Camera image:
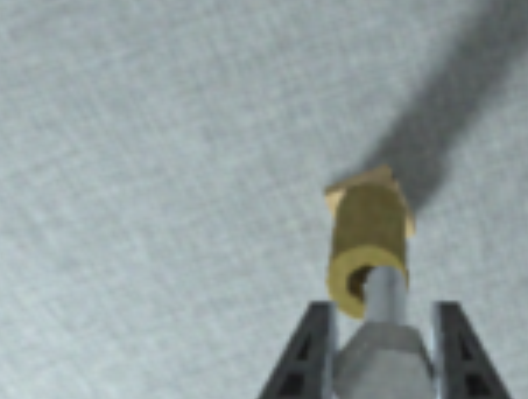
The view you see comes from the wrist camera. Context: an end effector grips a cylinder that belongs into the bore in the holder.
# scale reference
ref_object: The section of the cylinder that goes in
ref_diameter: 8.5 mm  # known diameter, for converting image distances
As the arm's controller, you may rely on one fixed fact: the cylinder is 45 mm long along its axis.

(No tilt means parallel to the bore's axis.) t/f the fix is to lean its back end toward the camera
false

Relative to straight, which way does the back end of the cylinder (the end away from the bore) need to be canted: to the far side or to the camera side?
Far side

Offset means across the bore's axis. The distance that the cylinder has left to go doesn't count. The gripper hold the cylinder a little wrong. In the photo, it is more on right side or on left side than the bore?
Right side

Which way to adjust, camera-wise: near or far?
Far.

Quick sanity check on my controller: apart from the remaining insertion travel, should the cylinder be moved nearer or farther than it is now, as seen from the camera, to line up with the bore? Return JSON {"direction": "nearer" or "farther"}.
{"direction": "farther"}

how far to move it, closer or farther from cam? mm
farther, 5 mm
